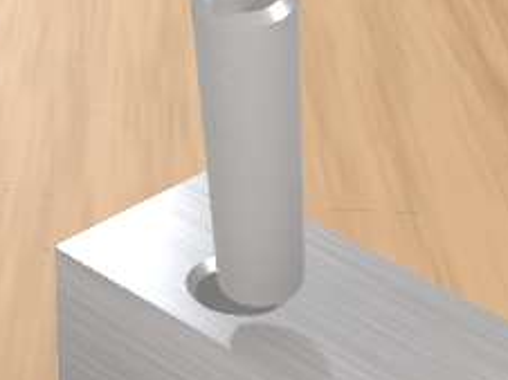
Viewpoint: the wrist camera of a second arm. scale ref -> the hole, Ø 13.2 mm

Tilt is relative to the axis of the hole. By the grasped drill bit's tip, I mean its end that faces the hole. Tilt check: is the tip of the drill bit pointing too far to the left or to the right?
right

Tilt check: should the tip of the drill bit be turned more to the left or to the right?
left

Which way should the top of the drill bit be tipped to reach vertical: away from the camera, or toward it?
away

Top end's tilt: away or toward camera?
toward

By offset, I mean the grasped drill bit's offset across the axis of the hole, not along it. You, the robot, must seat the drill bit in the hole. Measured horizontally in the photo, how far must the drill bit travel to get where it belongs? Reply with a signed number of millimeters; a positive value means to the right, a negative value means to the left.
-3.3 mm

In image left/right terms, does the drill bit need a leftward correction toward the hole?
Yes

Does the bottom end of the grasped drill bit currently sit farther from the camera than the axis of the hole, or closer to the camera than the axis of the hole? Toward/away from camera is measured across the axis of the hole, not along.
Closer

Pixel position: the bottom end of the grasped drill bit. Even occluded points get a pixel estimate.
[261, 280]

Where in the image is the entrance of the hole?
[239, 284]

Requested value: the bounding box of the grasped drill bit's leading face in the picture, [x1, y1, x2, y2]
[226, 255, 296, 306]

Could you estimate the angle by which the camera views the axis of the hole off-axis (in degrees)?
55°

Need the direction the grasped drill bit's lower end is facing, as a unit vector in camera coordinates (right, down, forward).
[0.04, 0.63, 0.77]

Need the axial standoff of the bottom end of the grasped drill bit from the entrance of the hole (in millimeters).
3.9 mm

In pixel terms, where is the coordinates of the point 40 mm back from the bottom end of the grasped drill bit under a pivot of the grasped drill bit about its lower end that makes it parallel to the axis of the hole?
[285, 25]

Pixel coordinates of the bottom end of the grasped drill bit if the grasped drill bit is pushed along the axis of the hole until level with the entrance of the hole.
[259, 301]

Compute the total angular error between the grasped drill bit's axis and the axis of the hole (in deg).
14°

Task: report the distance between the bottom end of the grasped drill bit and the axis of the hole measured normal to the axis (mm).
5.2 mm
